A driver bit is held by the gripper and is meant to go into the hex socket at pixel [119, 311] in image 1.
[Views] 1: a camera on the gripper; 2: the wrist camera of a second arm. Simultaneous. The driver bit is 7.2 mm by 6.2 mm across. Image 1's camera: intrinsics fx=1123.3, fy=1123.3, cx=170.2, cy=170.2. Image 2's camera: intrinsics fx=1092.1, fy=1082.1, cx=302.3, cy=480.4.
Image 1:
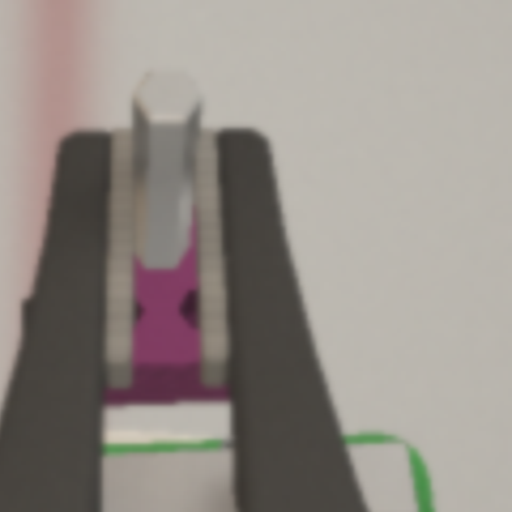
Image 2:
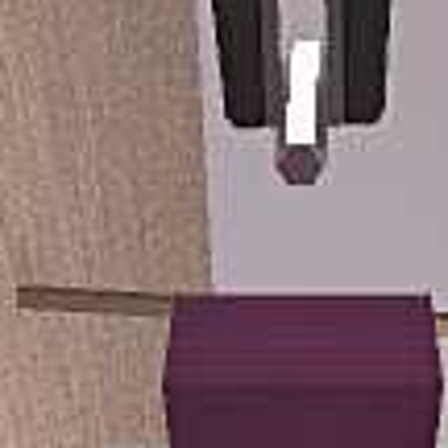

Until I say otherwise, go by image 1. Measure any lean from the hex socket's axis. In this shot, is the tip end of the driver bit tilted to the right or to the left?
It's tilted to the left.

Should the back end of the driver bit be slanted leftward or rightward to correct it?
It should be slanted leftward.

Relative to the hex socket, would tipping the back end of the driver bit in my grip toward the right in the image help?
No

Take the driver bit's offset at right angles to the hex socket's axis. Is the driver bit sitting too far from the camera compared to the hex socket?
No

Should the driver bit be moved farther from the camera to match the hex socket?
Yes

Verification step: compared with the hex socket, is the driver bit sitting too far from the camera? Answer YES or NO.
NO

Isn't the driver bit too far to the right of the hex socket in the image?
Yes

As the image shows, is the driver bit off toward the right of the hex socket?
Yes
